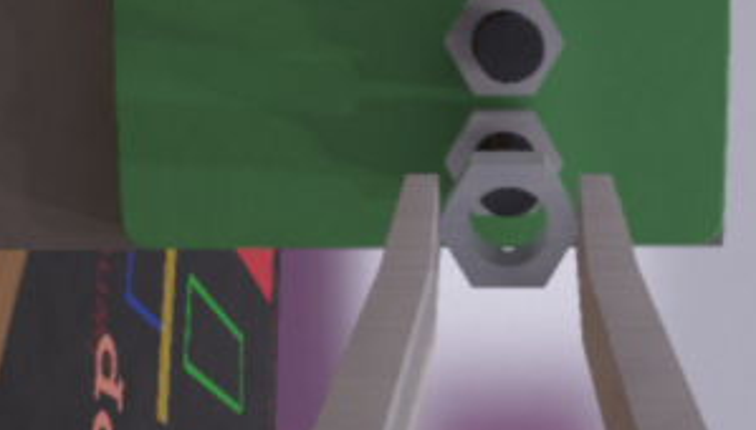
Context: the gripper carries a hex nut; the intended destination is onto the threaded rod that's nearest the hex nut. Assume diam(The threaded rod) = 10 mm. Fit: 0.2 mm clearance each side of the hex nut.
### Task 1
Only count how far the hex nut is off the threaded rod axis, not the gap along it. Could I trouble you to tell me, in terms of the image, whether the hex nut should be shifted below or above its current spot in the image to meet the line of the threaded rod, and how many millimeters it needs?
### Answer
Above, 2 mm
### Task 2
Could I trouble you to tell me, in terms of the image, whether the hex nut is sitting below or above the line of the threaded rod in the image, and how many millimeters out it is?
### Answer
Below, 2 mm
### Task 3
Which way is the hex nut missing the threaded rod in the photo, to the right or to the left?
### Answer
It's missing it to the left.
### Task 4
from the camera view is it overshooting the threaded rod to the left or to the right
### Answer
to the left
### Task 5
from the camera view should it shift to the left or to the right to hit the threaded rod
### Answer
to the right
